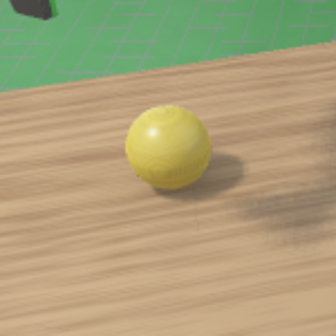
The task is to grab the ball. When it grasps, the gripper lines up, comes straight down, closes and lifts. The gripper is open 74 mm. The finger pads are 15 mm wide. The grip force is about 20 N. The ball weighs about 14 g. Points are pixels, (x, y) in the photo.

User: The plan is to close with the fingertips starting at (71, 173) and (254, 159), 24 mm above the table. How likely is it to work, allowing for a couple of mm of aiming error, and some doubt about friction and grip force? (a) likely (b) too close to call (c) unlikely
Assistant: c
